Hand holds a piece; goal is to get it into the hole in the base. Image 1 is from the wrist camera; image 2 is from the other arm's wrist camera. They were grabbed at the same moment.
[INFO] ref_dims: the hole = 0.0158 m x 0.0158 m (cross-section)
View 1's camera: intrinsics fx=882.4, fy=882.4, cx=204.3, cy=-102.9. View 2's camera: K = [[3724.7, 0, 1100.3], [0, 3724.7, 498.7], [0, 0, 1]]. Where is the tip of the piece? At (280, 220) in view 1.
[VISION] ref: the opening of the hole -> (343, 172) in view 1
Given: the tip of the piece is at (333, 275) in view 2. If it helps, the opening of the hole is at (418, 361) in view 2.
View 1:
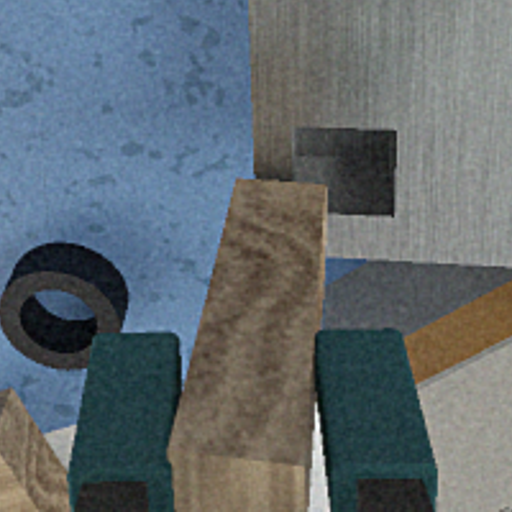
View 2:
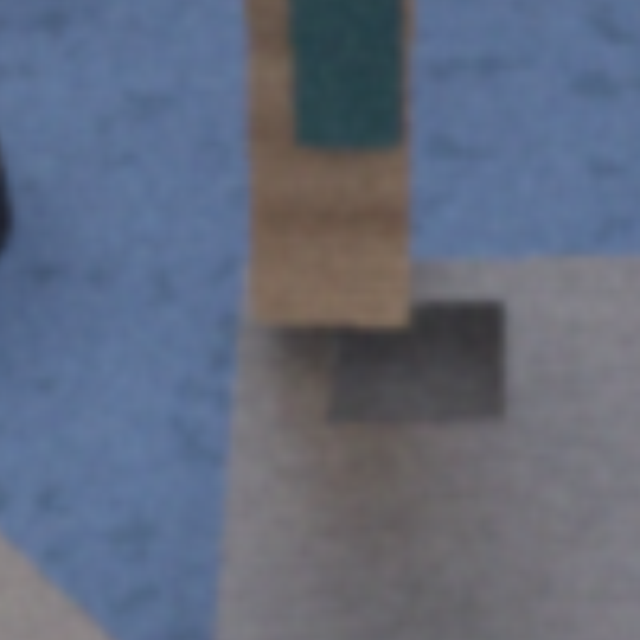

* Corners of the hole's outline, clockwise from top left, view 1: (290, 126), (397, 130), (394, 217), (292, 212)
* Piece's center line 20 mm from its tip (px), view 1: (267, 311)
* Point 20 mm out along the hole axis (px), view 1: (345, 266)
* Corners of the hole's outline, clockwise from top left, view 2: (333, 304), (506, 300), (506, 419), (327, 424)
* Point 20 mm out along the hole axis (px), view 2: (403, 194)
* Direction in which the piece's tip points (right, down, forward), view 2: [-0.13, 0.73, 0.67]
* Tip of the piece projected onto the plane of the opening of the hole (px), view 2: (335, 292)
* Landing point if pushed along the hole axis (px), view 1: (281, 211)
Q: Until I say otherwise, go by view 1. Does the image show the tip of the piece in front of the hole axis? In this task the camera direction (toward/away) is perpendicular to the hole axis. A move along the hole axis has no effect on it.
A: No
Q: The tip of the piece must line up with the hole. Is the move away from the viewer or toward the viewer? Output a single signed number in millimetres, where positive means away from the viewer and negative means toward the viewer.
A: -8.1
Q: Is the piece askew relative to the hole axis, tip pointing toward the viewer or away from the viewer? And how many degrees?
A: 4.4° away
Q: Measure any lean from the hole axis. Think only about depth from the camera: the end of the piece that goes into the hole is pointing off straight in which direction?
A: Away from the camera
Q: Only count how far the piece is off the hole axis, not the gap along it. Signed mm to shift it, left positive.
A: -9.4 mm
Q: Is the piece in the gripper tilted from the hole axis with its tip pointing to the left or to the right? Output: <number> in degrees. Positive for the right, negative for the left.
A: +2.5
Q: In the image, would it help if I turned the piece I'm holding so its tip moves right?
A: No
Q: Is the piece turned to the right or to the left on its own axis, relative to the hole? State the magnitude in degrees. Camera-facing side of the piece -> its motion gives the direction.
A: 0.2° right
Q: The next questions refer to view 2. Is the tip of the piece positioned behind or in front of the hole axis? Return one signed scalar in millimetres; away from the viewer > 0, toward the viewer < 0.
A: +10.3
